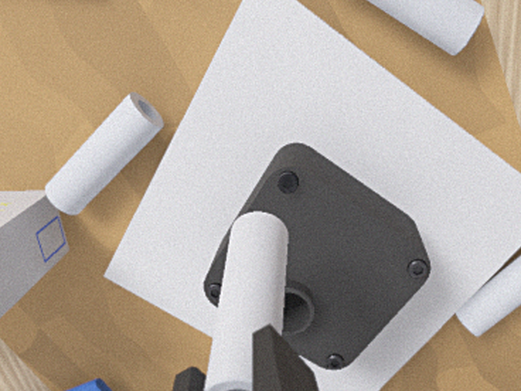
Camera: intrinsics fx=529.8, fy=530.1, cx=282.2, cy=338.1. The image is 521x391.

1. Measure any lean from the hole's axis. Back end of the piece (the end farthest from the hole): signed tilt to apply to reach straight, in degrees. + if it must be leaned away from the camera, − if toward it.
-18°

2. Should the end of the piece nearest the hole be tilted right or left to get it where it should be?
right

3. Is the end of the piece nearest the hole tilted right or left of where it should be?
left

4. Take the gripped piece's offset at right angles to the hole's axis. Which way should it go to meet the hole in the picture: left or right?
Right

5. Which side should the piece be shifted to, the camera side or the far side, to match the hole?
The far side, 34.7 mm.
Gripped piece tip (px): [259, 234]
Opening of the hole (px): [287, 312]
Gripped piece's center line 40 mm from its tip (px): [244, 366]
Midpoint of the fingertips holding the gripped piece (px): [245, 369]
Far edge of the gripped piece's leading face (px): [256, 255]
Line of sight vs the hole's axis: 30°
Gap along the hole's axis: 24.3 mm
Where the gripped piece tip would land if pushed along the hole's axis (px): [269, 202]
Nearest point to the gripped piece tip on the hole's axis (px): [281, 355]
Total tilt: 19°
